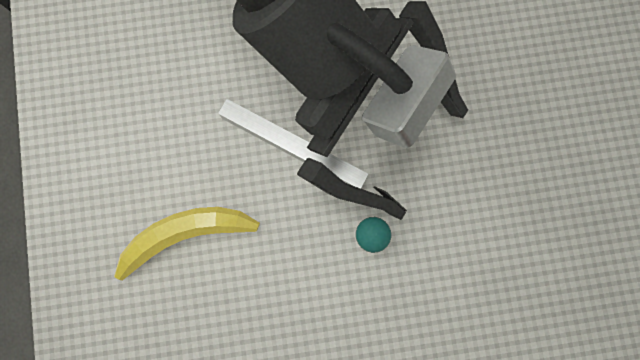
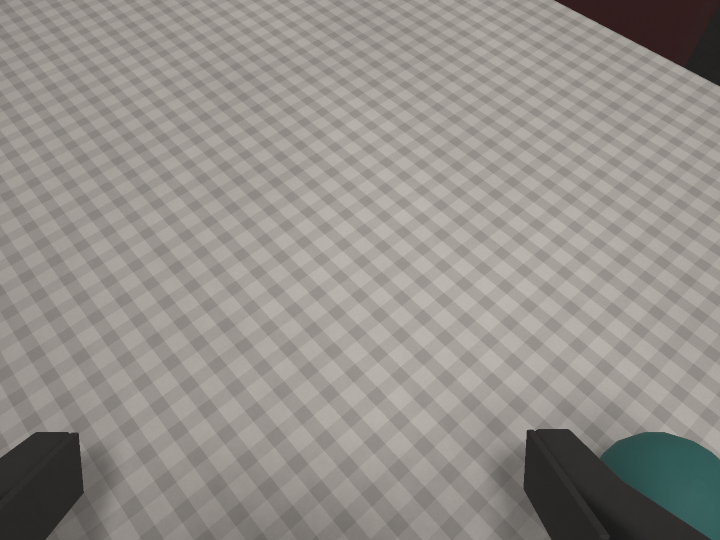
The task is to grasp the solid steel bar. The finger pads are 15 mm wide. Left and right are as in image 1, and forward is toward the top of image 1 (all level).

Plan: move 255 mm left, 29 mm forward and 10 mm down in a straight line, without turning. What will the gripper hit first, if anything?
Nothing
